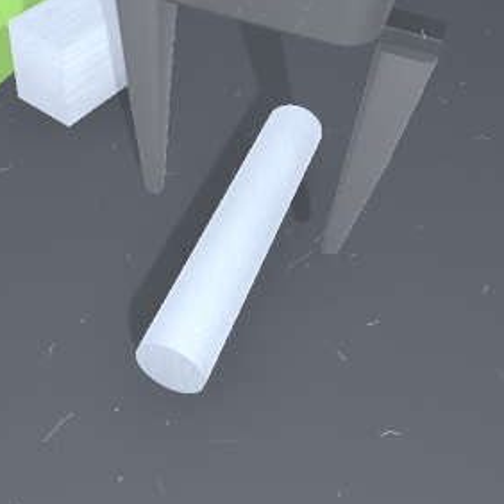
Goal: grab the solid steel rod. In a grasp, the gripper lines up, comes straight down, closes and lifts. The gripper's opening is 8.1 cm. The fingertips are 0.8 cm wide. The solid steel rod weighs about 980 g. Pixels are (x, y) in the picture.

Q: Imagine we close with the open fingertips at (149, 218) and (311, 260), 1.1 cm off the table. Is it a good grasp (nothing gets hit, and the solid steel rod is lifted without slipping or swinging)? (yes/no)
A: yes
